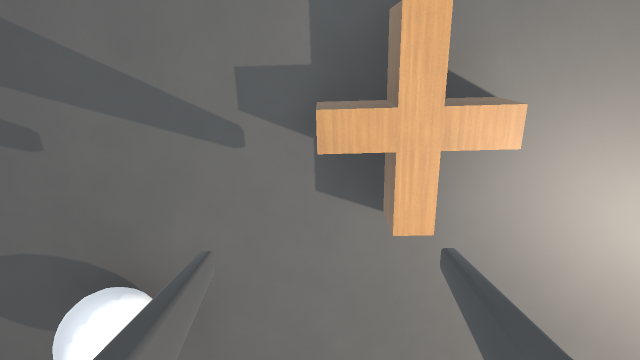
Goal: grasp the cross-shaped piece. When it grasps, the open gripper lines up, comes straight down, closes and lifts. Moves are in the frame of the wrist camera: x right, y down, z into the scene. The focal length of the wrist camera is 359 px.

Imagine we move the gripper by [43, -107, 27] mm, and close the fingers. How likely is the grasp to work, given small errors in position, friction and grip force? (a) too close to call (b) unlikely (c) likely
c
